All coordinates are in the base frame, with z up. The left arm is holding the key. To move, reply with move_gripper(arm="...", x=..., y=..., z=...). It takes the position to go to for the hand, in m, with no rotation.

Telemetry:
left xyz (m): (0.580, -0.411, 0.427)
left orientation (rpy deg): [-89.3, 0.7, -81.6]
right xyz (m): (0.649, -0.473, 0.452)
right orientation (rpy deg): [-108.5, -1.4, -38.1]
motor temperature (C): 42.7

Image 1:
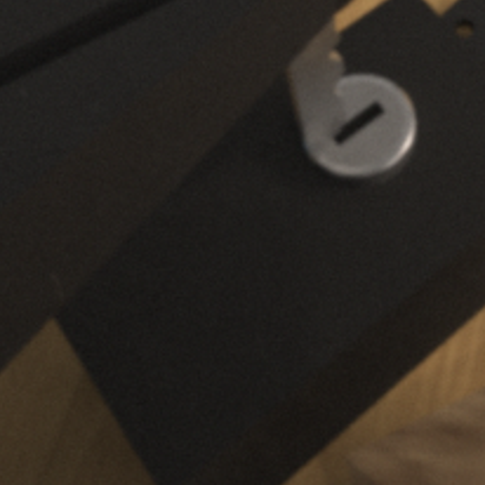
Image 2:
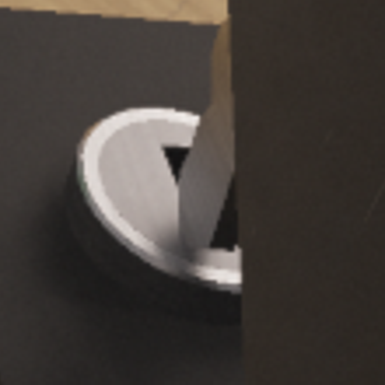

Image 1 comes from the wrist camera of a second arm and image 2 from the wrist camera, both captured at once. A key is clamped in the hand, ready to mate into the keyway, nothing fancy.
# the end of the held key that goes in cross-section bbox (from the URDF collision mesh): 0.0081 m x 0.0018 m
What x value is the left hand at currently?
0.580 m
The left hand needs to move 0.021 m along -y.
move_gripper(arm="left", x=0.580, y=-0.432, z=0.427)
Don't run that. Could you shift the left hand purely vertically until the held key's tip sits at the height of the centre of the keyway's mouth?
move_gripper(arm="left", x=0.580, y=-0.411, z=0.427)
